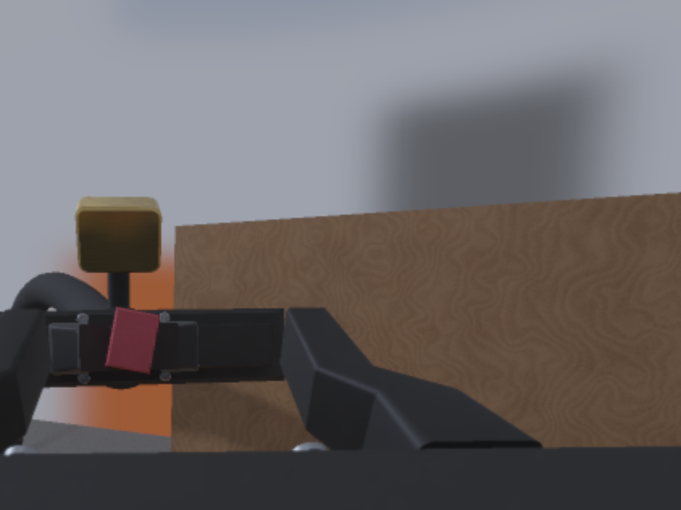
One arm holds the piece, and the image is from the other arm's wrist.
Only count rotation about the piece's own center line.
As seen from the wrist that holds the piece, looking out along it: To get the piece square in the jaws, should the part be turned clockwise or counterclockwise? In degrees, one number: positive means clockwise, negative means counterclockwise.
11.7
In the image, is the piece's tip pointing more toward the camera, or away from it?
toward
